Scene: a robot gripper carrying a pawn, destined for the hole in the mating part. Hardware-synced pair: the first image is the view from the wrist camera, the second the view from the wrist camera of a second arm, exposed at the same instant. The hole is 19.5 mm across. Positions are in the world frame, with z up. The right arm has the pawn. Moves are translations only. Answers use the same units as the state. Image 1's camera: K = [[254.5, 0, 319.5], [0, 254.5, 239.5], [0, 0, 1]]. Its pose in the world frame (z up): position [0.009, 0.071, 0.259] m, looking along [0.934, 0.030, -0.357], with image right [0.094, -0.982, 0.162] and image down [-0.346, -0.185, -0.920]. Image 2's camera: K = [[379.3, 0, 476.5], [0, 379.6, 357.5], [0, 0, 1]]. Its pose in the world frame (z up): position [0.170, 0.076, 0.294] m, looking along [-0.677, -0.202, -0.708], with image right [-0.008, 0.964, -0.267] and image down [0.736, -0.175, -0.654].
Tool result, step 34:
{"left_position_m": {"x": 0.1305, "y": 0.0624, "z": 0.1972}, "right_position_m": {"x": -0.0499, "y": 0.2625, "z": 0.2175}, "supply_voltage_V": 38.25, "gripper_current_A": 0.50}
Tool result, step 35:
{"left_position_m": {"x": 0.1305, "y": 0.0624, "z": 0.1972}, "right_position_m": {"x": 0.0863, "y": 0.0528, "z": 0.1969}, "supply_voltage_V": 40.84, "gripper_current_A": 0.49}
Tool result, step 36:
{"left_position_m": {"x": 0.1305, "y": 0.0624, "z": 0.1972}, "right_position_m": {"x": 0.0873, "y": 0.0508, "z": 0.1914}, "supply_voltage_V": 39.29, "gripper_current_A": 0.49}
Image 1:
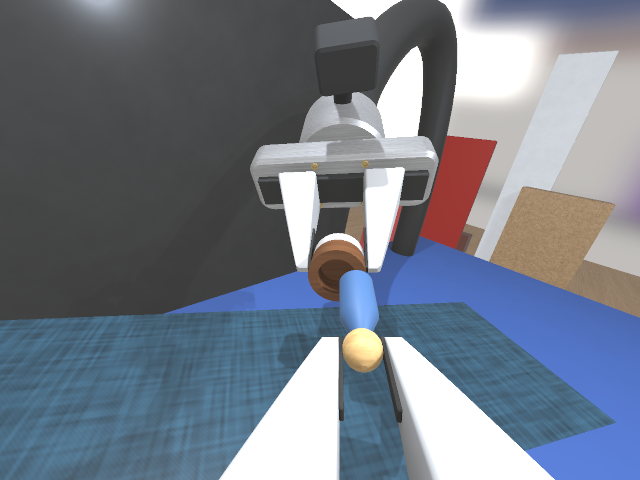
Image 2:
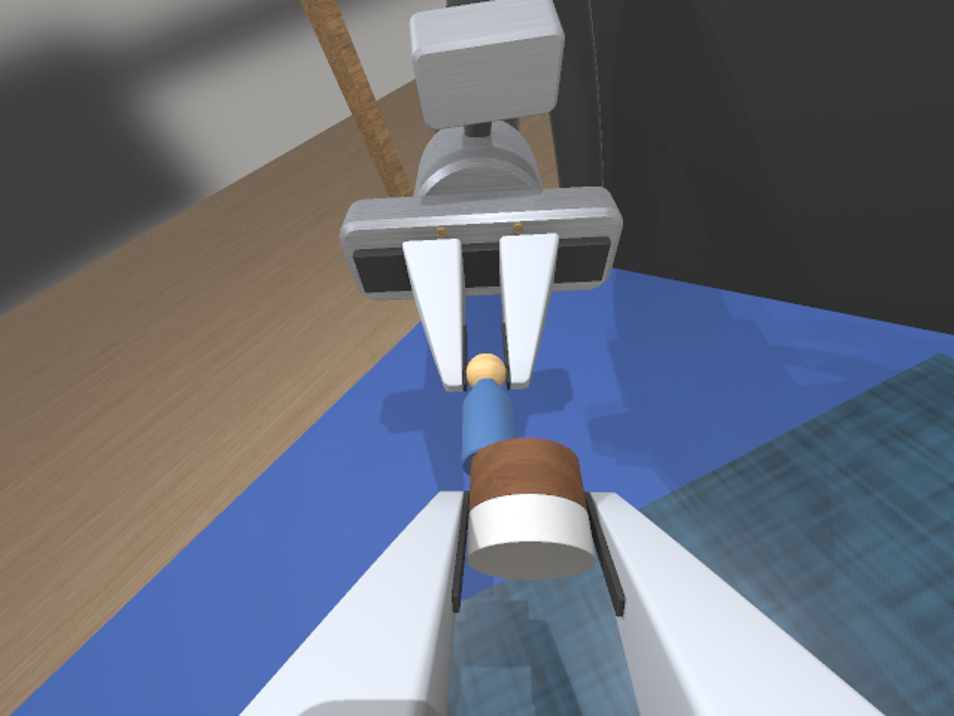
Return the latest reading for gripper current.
0.49 A
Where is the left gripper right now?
{"x": 0.1305, "y": 0.0624, "z": 0.1972}
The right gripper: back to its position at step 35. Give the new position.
{"x": 0.0863, "y": 0.0528, "z": 0.1969}
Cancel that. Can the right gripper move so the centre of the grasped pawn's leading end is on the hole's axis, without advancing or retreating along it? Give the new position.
{"x": 0.0874, "y": 0.0605, "z": 0.1919}
